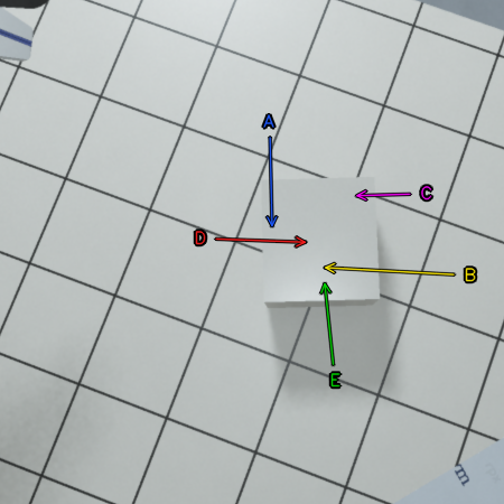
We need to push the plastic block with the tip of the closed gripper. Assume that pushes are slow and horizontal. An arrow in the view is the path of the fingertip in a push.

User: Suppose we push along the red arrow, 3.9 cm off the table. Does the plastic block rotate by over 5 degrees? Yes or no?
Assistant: No
